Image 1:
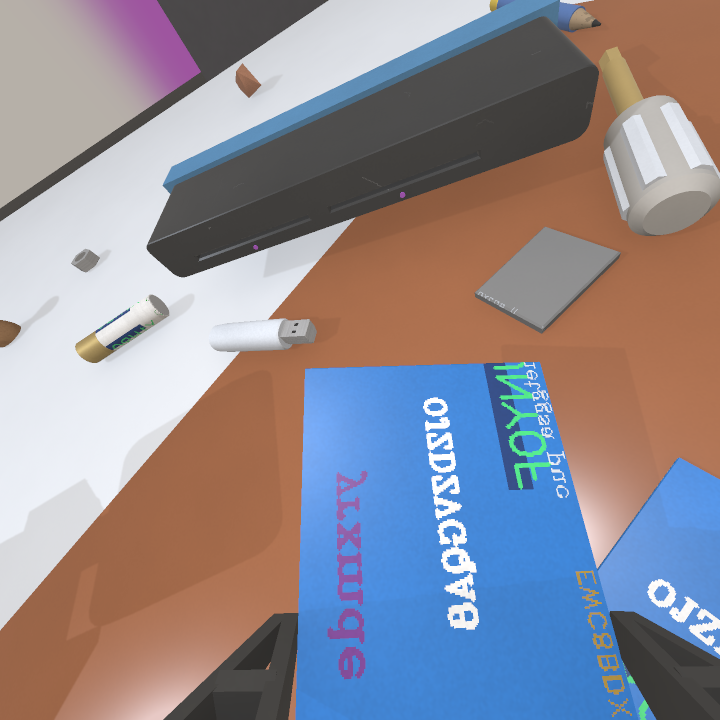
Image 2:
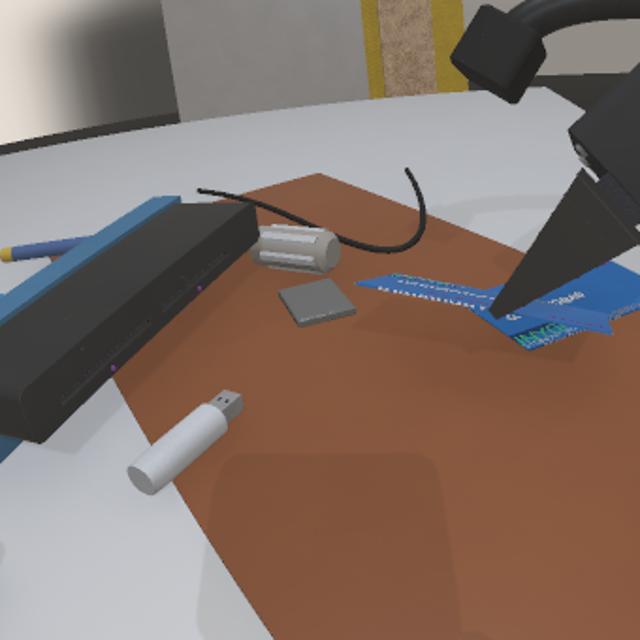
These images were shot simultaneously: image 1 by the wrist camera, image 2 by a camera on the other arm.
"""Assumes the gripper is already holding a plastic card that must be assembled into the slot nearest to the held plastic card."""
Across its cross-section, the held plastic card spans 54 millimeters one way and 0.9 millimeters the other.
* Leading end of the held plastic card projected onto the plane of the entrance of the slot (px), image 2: (195, 271)

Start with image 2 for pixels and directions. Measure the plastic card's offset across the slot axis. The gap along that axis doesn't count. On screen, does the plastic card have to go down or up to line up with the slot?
Down

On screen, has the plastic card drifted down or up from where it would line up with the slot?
Up

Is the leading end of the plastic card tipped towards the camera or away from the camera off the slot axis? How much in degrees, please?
Towards, 2 degrees

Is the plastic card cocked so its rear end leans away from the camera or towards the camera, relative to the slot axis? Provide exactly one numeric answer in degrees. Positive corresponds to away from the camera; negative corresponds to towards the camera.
2
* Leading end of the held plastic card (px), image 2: (377, 278)
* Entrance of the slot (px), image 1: (399, 183)

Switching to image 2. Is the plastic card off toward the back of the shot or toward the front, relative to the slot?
Toward the front

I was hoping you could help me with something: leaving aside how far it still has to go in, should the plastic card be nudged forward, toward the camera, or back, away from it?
back
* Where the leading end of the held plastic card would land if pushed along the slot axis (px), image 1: (396, 175)
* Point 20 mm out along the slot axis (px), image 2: (239, 280)

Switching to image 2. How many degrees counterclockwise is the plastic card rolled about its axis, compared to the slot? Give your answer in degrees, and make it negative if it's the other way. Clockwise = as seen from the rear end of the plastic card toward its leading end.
-21
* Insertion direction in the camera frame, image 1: [-0.02, -0.86, 0.52]
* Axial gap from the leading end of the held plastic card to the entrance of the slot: 78.0 mm
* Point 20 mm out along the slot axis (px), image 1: (404, 218)
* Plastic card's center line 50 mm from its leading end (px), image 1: (456, 634)
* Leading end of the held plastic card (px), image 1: (423, 365)
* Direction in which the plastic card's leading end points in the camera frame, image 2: [-0.94, -0.19, 0.28]
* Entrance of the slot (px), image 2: (197, 278)
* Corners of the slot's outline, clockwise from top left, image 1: (331, 207), (476, 153), (476, 157), (332, 210)

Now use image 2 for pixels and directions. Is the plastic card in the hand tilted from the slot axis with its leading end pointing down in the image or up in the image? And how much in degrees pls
Up, 8 degrees
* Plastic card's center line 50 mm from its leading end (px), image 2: (510, 303)

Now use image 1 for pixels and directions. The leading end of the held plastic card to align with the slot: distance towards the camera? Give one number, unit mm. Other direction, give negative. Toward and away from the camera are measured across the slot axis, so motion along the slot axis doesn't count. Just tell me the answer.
-3.3

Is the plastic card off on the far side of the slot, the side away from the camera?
No

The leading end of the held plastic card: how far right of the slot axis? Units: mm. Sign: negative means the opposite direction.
-0.6
